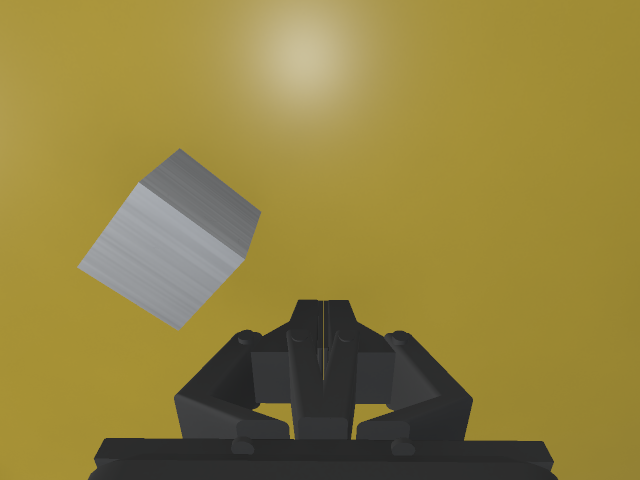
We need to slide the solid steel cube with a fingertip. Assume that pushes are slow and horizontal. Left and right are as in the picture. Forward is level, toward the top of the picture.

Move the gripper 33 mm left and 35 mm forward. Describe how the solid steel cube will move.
It slides, and turns counterclockwise by about 15° (seen from above).
